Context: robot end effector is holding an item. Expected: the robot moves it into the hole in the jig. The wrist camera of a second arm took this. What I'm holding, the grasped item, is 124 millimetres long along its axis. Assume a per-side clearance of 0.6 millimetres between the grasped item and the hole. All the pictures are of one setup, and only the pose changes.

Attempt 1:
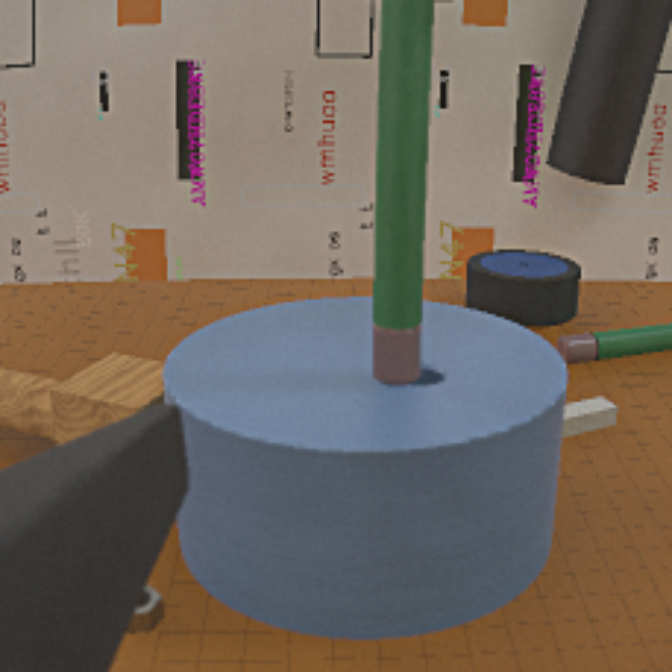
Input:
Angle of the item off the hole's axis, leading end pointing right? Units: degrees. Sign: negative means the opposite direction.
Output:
0
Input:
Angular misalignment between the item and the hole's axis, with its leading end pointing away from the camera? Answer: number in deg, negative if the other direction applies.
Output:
0
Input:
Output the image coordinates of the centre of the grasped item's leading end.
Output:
[396, 378]
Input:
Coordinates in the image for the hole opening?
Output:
[418, 373]
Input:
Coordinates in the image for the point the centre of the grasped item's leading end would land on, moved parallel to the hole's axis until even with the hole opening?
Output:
[396, 380]

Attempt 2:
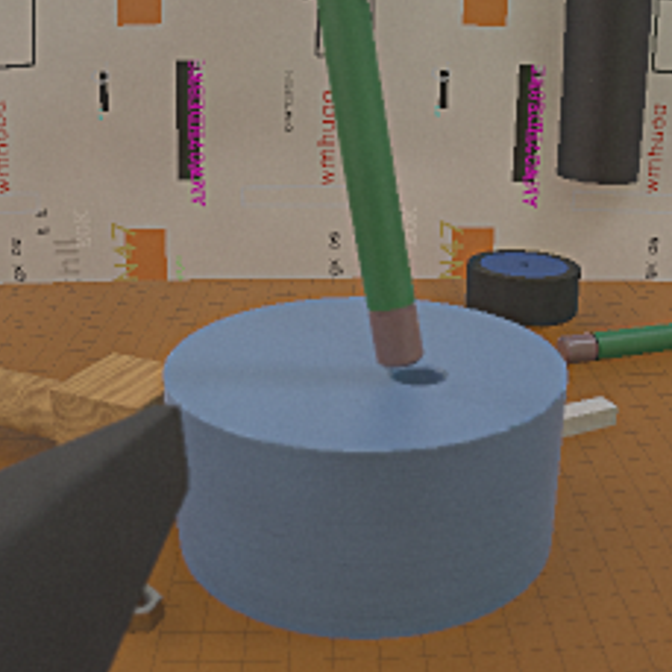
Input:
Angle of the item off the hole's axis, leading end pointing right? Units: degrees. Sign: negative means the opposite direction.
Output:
11
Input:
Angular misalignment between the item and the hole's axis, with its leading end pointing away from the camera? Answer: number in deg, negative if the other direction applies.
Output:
-3
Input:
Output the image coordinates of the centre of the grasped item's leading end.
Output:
[401, 361]
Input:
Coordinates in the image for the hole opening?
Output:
[418, 373]
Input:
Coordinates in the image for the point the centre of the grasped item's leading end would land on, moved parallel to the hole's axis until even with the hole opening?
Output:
[400, 377]

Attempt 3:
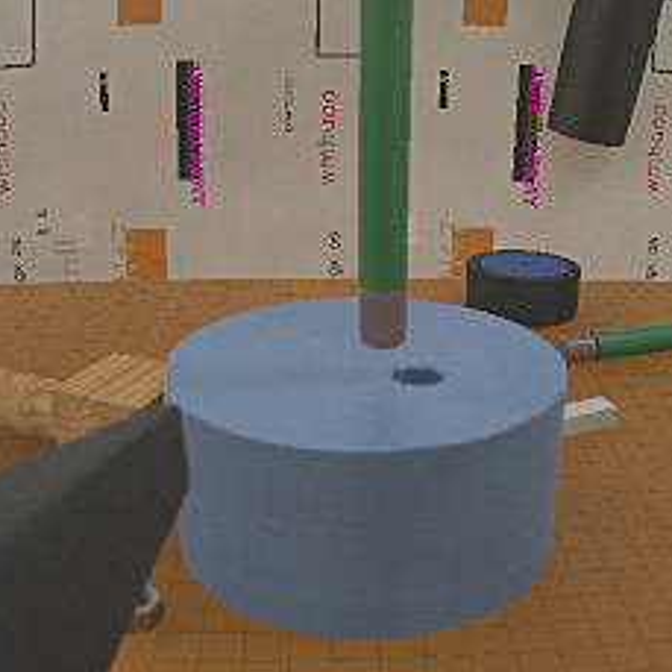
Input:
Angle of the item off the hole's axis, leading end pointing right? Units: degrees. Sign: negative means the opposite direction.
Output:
1
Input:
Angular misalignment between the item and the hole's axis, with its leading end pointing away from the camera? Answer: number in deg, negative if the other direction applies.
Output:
2
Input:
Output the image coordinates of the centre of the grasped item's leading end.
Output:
[382, 341]
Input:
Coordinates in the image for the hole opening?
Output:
[418, 373]
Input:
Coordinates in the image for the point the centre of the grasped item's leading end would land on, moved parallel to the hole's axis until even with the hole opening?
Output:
[382, 375]

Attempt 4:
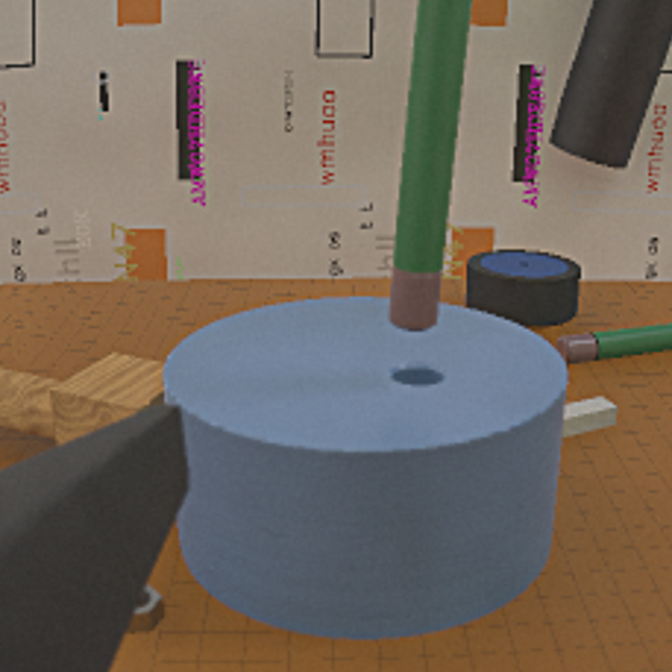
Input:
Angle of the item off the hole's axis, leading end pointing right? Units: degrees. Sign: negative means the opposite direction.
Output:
-3
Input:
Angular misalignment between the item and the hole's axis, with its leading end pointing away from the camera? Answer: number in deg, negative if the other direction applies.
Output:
2
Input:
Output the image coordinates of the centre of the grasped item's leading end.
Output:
[412, 324]
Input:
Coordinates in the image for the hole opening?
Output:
[418, 373]
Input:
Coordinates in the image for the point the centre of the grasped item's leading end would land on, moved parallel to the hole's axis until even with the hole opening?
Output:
[410, 380]

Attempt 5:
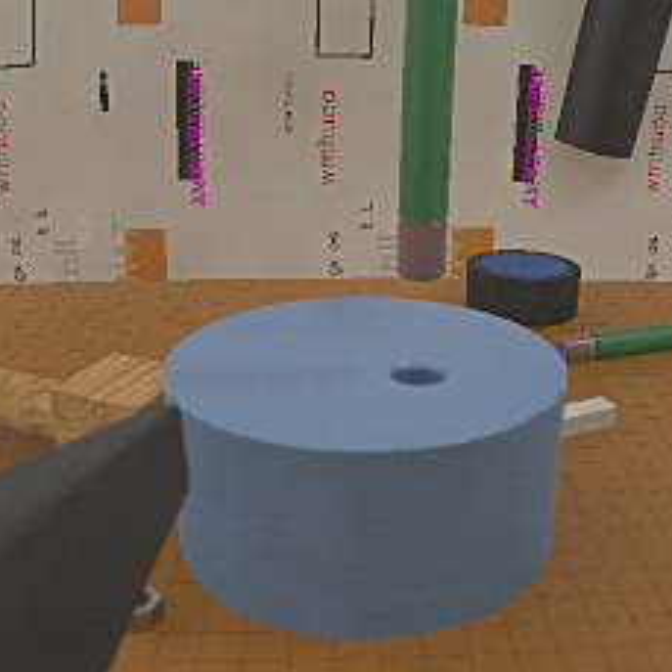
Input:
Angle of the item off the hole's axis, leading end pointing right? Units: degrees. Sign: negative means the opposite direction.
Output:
0
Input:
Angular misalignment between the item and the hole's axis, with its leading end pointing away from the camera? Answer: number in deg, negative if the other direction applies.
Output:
0
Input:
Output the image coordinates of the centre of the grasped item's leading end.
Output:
[421, 275]
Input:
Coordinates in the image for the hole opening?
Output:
[418, 373]
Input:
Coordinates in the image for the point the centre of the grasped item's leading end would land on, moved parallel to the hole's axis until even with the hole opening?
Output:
[418, 373]

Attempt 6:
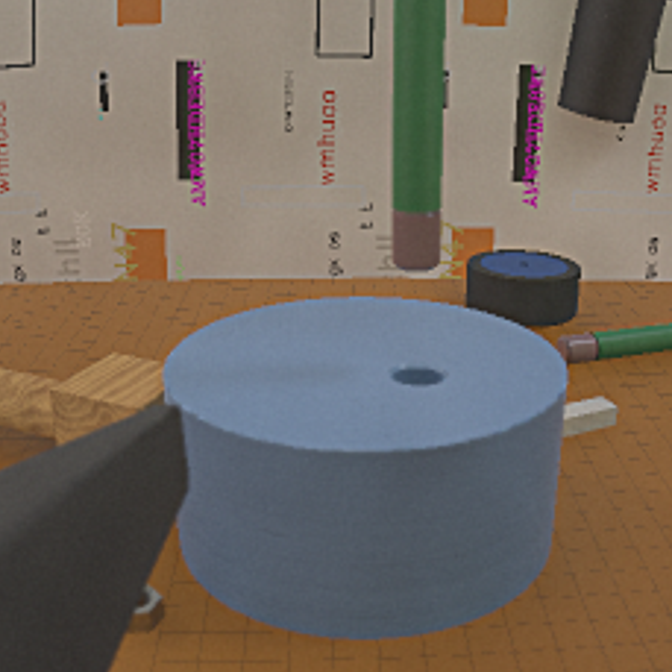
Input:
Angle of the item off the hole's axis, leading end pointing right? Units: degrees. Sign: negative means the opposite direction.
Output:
1
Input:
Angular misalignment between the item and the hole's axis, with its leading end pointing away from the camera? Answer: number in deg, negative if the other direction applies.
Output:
2
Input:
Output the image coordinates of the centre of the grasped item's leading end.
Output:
[416, 265]
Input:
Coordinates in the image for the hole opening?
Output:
[418, 373]
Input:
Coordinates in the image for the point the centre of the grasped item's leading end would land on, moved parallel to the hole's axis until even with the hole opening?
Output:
[413, 370]

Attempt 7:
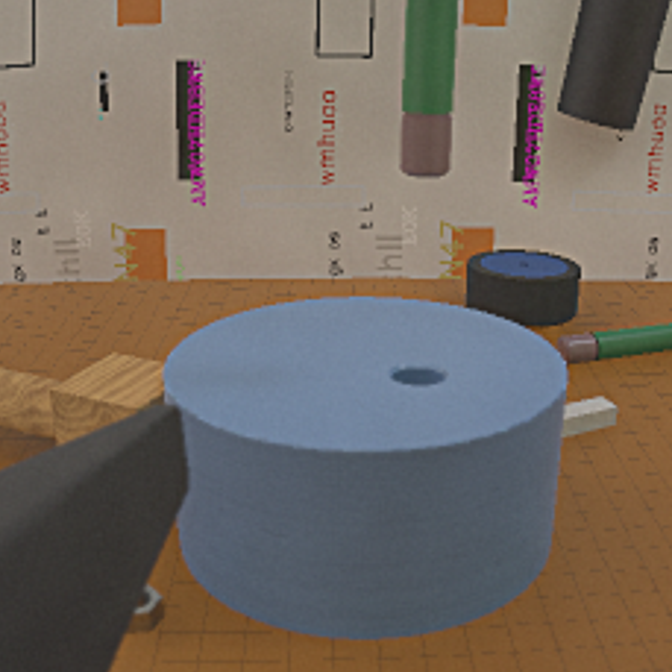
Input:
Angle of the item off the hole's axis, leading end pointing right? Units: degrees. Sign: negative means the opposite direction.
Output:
0
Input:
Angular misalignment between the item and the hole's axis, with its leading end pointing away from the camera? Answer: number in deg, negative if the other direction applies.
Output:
0
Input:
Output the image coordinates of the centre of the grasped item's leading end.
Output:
[424, 173]
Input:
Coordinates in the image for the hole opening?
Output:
[418, 373]
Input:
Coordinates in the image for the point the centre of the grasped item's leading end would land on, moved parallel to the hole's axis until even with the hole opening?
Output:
[418, 373]

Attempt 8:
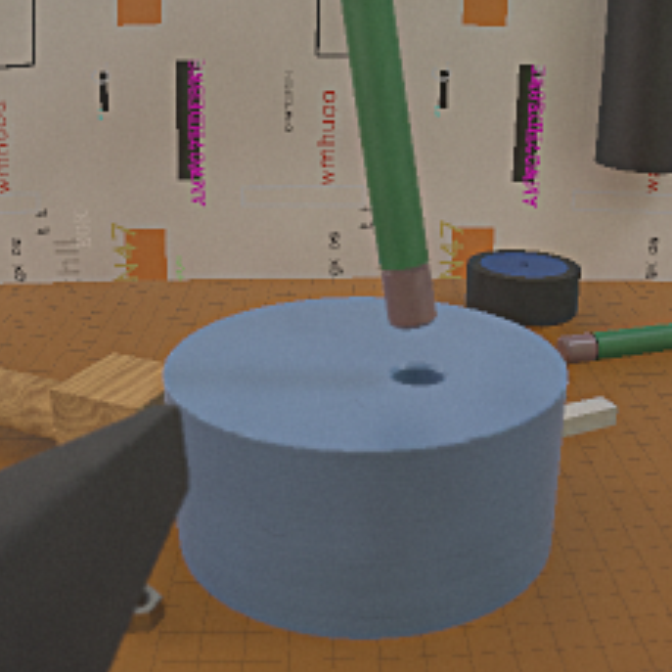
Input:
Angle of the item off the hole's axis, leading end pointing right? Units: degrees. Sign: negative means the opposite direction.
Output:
10
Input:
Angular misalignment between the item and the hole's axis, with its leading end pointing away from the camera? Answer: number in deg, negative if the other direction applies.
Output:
-3
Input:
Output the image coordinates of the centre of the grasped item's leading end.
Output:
[413, 323]
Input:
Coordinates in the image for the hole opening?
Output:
[418, 373]
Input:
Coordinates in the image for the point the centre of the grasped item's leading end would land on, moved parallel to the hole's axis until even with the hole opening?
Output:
[412, 379]
